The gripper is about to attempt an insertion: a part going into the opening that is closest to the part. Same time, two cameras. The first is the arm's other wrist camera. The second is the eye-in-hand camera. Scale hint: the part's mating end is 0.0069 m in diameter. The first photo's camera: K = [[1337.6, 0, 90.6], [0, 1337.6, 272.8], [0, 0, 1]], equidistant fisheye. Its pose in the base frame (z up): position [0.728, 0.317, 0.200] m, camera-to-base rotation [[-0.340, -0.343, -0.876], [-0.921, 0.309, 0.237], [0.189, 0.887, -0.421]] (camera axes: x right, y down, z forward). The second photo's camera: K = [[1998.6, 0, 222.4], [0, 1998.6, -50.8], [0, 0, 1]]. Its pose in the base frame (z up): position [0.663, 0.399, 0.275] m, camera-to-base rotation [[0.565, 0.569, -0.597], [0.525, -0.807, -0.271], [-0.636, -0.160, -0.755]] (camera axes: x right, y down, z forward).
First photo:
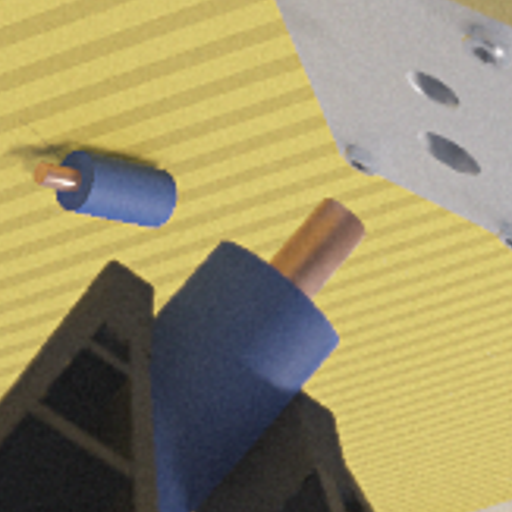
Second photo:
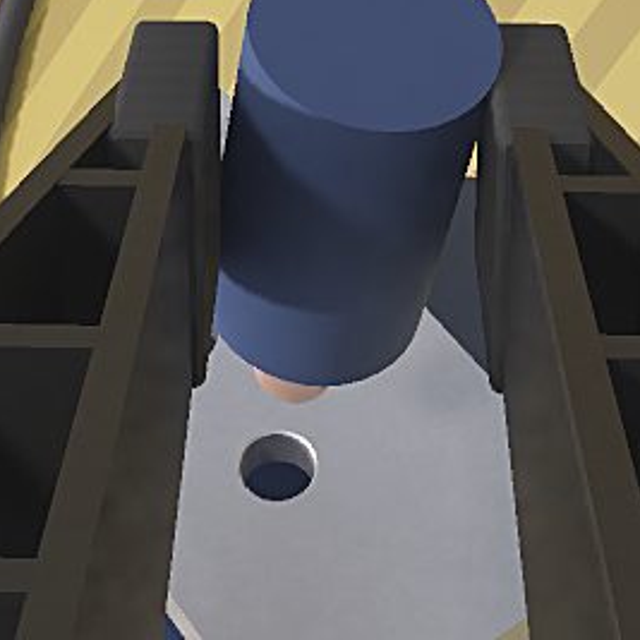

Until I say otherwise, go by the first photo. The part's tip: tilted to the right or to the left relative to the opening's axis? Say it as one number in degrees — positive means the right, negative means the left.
8
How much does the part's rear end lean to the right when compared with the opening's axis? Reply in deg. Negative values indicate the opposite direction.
-8
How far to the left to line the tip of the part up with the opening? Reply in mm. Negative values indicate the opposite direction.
-1.0
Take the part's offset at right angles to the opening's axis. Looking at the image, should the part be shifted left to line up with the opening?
No
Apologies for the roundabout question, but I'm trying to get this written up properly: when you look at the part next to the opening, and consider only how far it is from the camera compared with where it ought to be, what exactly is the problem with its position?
It's too close to the camera
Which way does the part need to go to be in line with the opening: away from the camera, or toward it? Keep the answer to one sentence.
It needs to go away from the camera.
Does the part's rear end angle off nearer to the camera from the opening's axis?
yes
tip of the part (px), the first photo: (345, 216)
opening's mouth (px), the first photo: (433, 89)
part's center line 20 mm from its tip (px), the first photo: (237, 341)
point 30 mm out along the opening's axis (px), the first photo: (309, 287)
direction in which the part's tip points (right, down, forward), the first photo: [0.67, -0.73, 0.14]
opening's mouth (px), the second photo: (277, 465)
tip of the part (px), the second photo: (292, 371)
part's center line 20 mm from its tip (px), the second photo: (325, 237)
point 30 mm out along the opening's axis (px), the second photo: (269, 283)
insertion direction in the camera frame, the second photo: [0.04, 0.70, 0.71]
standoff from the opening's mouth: 21.0 mm
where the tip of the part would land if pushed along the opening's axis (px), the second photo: (296, 493)
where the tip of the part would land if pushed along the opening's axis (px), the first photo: (431, 77)
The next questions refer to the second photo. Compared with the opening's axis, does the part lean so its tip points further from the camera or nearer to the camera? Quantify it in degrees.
1° further
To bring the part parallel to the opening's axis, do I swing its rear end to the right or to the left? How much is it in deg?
8° left
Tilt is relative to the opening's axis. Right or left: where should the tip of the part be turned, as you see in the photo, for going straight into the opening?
right
